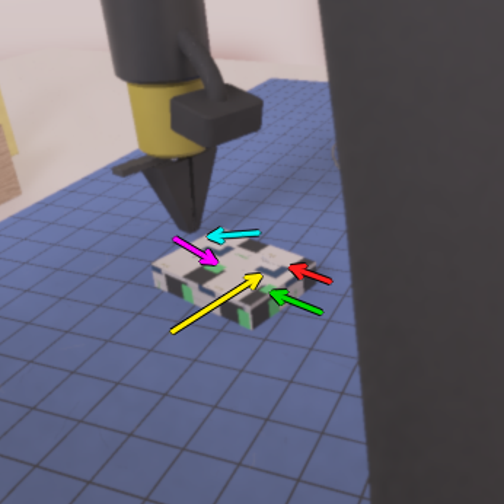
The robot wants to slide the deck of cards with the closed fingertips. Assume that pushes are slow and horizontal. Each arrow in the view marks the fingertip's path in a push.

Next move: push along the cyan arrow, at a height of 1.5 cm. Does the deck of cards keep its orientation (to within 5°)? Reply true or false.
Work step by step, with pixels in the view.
The push goes from (258, 232) to (209, 236).
In the view, it goes mostly left.
The center of mass is at (234, 274). Projected to the push's height, it's at (234, 267).
The push's line passes above the center of mass.
Pushing left, above the center of mass, turns it counterclockwise.
Answer: false
